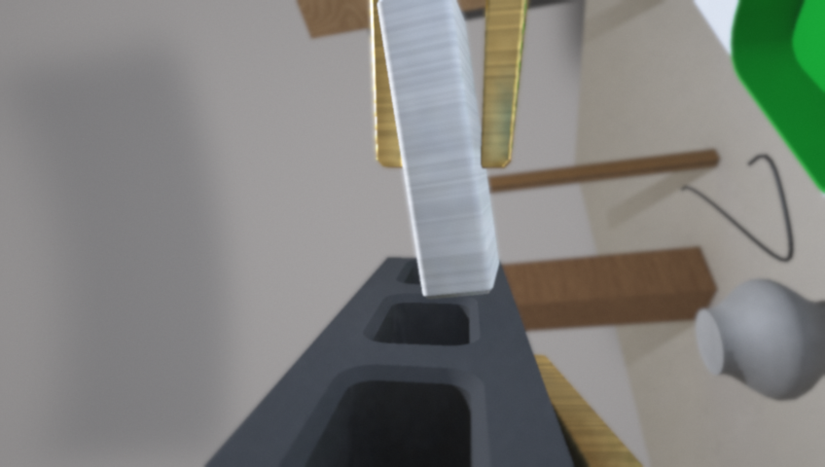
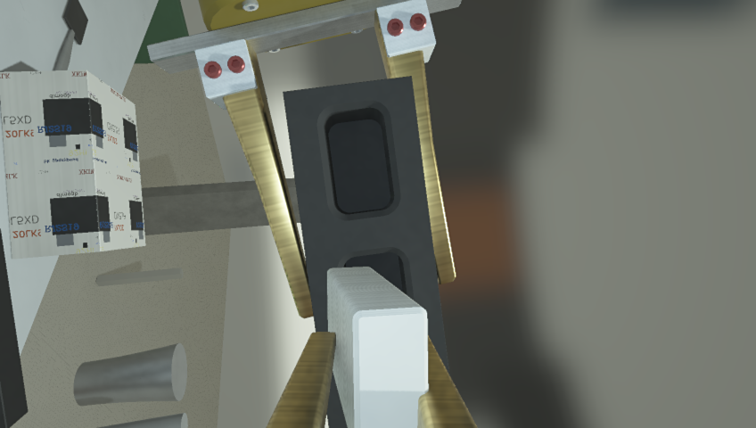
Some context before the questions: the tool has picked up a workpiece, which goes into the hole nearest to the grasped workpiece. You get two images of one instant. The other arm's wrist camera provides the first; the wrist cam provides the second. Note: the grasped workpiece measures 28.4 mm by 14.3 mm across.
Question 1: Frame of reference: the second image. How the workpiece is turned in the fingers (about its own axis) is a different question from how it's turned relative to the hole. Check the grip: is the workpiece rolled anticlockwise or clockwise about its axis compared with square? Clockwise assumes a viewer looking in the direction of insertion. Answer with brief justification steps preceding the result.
Across its tip, its midline runs from (330, 312) to (369, 310)
Square in the fingers, that would run from (330, 312) to (369, 311)
So it's rolled about 2° anticlockwise
Final answer: Anticlockwise
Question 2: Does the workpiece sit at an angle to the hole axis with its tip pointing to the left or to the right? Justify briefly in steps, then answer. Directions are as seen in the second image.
Tip at (350, 311)
50 mm back along its center line: (382, 367)
If it were straight, that would be at (343, 372)
The difference has a component of 38.8 px to the right
At about 4.87 px/mm, that's 38.8 / 4.87 = 8.0 mm
Its back end leans asin(8.0 / 50) = 9° that way, so its tip points to the left
Final answer: Left
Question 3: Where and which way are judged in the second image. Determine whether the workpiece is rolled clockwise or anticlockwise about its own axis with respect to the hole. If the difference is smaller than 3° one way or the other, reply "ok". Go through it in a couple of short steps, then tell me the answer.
Across its tip, its midline runs from (330, 312) to (369, 310)
Matched to the hole, that would run from (330, 315) to (369, 308)
So it's rolled about 7° clockwise
Final answer: Clockwise
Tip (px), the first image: (465, 281)
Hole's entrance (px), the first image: (426, 315)
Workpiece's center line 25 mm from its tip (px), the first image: (449, 171)
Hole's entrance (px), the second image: (378, 306)
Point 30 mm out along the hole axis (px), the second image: (382, 332)
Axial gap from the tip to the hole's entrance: 8.8 mm
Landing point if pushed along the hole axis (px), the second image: (350, 305)
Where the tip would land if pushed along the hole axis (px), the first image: (464, 318)
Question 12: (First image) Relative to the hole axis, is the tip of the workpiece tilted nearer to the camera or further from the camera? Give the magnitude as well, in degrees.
1° nearer
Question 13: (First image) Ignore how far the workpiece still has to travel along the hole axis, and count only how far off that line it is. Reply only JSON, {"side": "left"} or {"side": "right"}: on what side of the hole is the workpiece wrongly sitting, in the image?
{"side": "right"}
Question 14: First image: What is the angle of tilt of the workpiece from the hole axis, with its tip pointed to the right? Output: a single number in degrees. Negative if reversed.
9
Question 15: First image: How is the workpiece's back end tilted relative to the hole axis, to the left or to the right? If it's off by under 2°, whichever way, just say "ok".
Left
